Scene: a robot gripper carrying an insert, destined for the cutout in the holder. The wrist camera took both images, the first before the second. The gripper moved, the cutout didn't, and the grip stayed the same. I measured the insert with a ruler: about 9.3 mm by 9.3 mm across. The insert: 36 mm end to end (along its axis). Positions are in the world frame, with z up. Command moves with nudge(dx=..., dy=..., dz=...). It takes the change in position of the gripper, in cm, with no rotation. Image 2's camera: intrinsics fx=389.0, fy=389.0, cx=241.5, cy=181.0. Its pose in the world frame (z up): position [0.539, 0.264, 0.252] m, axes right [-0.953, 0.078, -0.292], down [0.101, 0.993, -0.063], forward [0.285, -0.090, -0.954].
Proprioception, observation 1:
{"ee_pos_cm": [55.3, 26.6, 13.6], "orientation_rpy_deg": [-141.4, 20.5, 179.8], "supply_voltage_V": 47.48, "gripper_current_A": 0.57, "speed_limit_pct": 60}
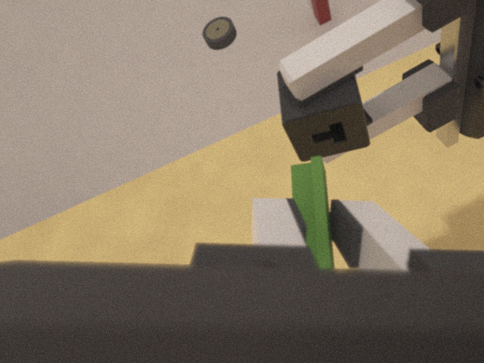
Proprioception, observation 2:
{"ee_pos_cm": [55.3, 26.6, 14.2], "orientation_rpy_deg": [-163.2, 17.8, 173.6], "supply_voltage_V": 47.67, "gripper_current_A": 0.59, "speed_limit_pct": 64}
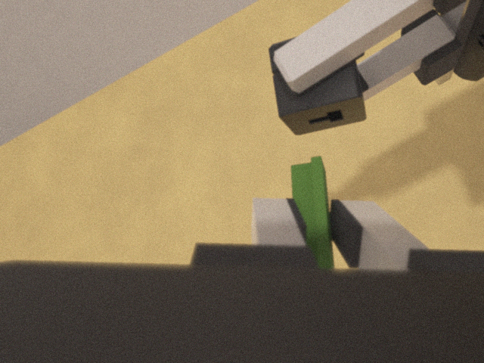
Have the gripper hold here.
nudge(dx=0.0, dy=0.0, dz=0.0)
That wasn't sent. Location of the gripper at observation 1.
[55.3, 26.6, 13.6]
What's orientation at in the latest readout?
[-163.2, 17.8, 173.6]
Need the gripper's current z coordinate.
14.2
